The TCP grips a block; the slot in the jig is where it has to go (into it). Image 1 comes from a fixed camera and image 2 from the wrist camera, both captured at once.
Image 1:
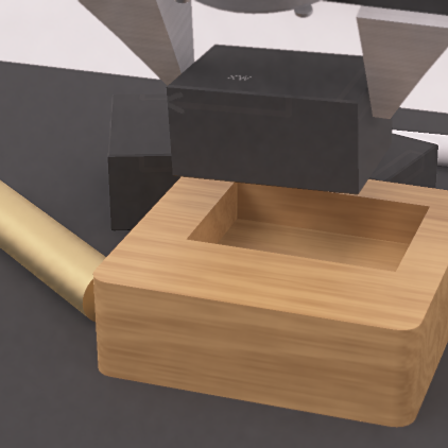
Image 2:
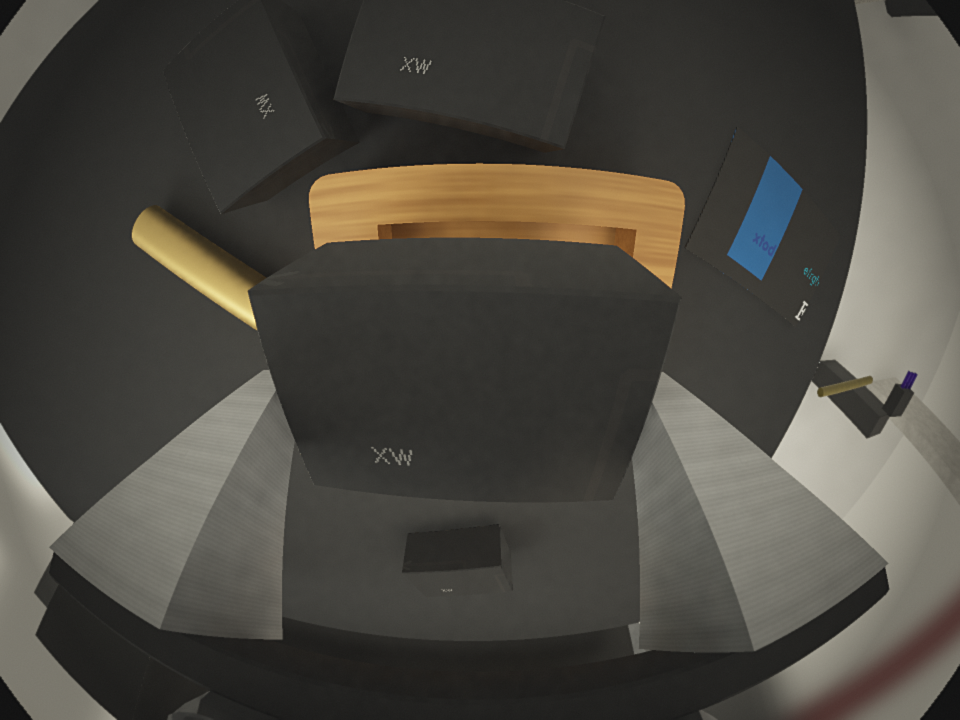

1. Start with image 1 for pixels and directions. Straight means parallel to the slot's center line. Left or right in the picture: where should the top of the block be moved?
Right
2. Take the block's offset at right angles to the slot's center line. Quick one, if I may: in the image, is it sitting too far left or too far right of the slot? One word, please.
left
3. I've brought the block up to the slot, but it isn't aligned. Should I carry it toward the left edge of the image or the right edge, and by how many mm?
The right edge, 8.6 mm
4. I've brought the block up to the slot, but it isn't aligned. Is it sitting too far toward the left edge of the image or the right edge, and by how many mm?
The left edge, 8.6 mm
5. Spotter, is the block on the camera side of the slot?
No
